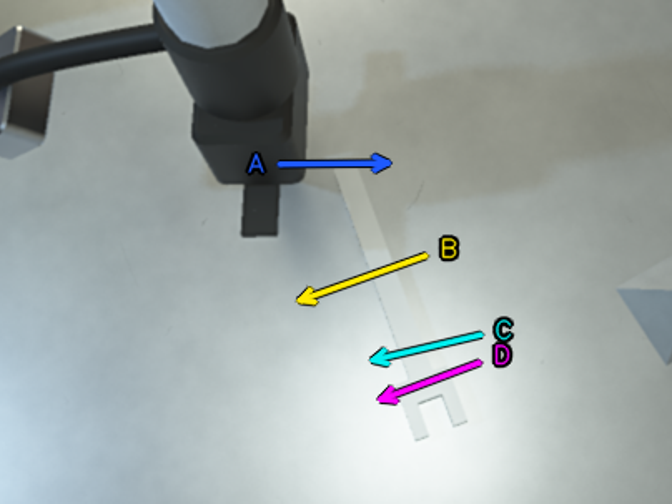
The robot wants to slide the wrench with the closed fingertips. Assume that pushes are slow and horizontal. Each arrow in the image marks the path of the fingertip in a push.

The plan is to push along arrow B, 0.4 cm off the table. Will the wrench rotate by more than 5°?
Yes
